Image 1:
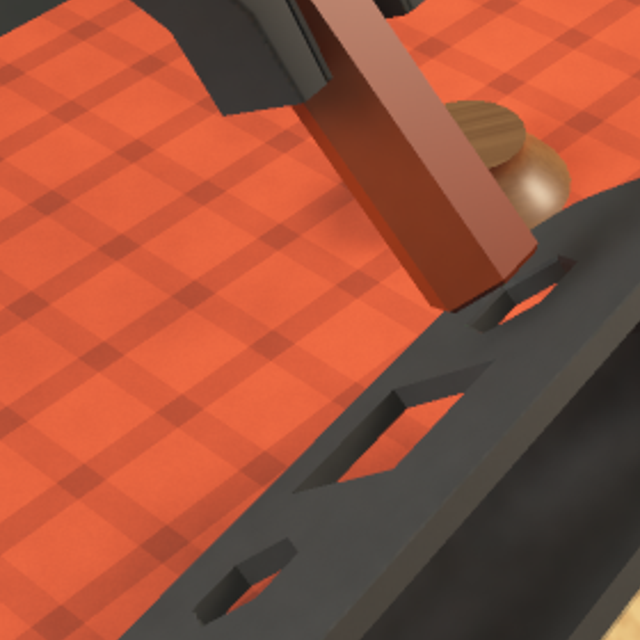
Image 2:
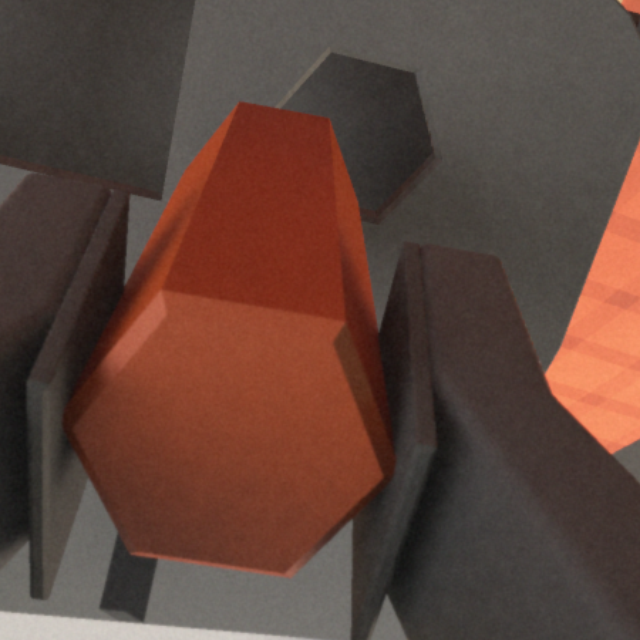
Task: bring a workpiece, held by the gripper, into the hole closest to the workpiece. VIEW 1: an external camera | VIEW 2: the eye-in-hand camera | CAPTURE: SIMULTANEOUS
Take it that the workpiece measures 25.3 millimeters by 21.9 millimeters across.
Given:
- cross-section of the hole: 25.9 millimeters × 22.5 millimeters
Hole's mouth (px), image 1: (520, 293)
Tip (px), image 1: (487, 280)
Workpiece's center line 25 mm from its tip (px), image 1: (415, 175)
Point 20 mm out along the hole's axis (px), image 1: (465, 213)
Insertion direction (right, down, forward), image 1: [0.55, 0.82, 0.18]
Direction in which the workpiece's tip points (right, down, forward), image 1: [0.55, 0.82, 0.18]
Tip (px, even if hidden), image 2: (272, 184)
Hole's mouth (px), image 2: (355, 139)
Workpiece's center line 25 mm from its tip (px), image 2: (264, 234)
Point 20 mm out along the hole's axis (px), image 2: (360, 169)
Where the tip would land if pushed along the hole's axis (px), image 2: (274, 169)
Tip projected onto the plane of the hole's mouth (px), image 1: (513, 318)

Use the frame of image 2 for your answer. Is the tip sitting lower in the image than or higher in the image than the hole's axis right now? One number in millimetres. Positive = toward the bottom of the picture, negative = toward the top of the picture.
4.6

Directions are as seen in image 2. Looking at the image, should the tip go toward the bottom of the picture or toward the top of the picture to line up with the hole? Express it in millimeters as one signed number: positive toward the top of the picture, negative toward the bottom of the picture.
4.6

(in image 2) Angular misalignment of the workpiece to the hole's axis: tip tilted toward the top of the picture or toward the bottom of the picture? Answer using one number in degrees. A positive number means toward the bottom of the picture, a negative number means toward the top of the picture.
0

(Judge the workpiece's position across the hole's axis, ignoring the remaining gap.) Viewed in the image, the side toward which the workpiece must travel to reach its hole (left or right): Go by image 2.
Right

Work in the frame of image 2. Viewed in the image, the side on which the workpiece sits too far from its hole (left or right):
Left

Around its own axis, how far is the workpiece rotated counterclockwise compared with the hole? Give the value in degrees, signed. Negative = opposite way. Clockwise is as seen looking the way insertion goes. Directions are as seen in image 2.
3

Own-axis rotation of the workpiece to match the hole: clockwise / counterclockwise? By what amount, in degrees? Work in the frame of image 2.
Clockwise, 3°

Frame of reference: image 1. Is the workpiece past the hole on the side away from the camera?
No

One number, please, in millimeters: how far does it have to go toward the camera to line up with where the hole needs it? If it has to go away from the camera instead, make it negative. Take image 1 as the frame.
-12.6 mm
